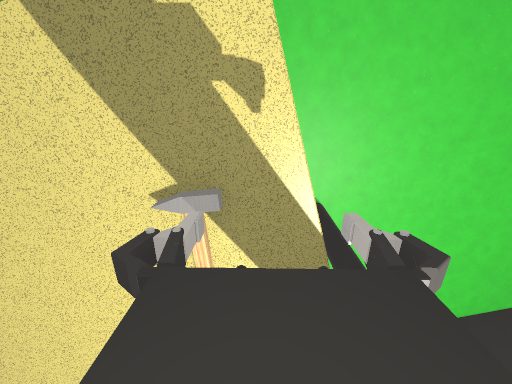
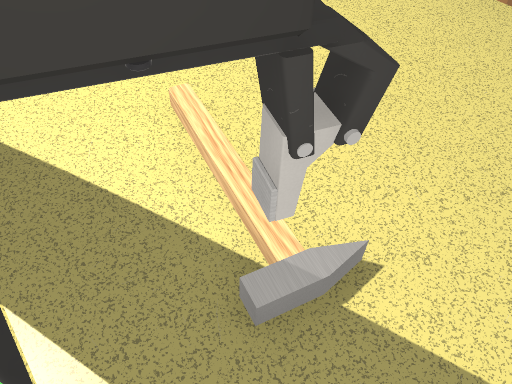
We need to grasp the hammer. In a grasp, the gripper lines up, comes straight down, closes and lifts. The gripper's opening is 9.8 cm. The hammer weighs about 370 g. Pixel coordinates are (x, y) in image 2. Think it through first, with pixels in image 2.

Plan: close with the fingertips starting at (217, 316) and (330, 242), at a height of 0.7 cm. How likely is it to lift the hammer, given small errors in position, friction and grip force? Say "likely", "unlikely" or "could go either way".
Way in: clear.
The fingers overlap it by 1.6 cm from their tips.
Width at the pads: 6.1 cm
Once gripped, the pads press on it about 15° from head-on.
Weight: about 370 g
Center of mass: (285, 260), 1.2 cm horizontally from the middle of where it's gripped
The pads can hold that.
Answer: likely
